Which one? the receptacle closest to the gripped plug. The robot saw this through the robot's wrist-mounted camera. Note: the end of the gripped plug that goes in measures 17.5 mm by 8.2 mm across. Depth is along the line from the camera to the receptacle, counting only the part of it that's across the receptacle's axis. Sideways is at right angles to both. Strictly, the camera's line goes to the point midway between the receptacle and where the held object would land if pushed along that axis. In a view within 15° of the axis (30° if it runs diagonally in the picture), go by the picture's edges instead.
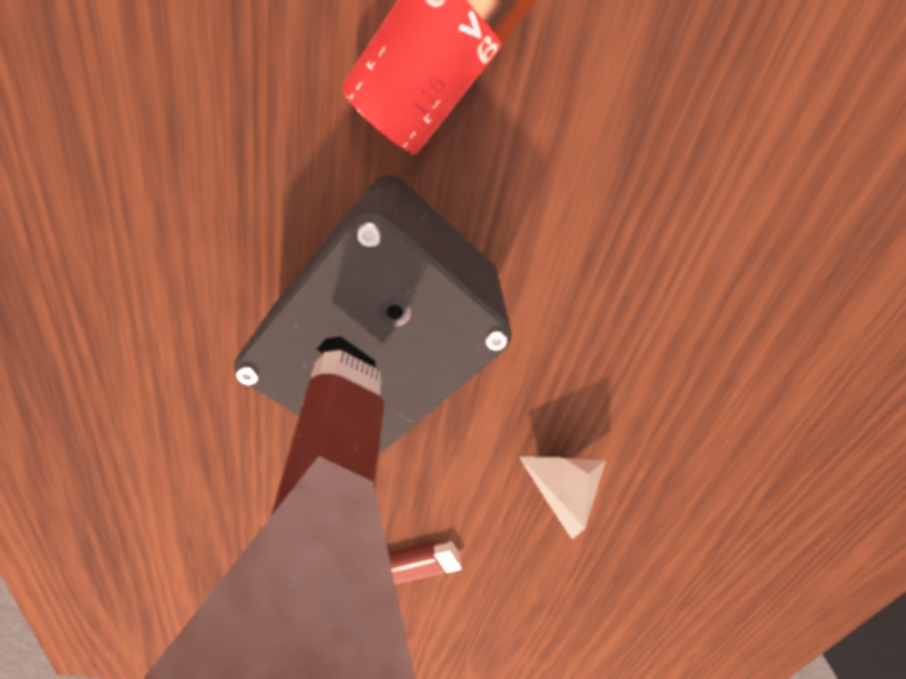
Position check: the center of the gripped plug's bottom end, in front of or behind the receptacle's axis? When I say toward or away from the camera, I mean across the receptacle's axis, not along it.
in front
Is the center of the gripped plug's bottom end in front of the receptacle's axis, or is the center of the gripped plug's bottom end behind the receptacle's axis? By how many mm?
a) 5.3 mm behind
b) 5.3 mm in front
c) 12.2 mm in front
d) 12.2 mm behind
b
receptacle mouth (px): (349, 357)
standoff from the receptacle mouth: 11.6 mm
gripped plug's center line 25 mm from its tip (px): (336, 450)
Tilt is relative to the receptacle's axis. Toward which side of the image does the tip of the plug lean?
Left
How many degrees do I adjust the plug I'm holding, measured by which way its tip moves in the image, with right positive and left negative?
4.5°
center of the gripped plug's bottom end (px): (352, 368)
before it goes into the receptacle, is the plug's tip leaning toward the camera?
yes
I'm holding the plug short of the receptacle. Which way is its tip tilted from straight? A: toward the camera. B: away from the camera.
A
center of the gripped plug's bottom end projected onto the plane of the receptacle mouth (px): (359, 344)
